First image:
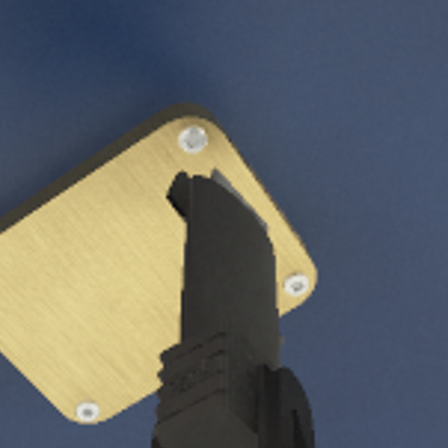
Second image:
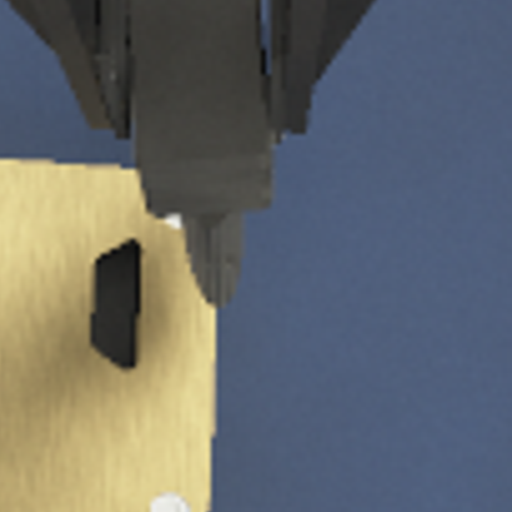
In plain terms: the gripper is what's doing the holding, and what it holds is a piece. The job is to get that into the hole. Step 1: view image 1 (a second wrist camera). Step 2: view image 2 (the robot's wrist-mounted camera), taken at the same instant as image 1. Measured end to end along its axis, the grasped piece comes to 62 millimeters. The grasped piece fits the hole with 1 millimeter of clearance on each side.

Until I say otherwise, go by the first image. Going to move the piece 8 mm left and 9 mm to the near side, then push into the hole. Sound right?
No. That move goes the wrong way. Tilt the piece's back end 11 degrees right and 4 degrees to the near side, pivoting on its tip. Twist it 6 degrees clockwise, as seen from its back end. Move the piece 8 mm left and 9 mm to the far side. Then push it straight in.
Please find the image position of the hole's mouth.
(194, 210)
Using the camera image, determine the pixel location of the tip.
(233, 202)
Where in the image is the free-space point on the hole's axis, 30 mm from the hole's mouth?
(216, 288)
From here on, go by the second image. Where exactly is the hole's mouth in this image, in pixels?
(115, 303)
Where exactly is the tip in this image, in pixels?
(213, 226)
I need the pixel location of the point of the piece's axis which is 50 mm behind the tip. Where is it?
(200, 102)
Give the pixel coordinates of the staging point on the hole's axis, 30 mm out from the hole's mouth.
(145, 253)
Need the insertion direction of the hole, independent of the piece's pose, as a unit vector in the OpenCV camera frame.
[-0.13, 0.19, 0.97]
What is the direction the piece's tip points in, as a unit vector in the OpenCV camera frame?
[0.07, 0.19, 0.98]
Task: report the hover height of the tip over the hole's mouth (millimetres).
19 mm
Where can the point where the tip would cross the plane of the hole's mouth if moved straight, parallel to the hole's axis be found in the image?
(190, 259)
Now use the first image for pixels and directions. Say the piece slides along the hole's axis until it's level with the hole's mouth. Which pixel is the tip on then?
(218, 159)
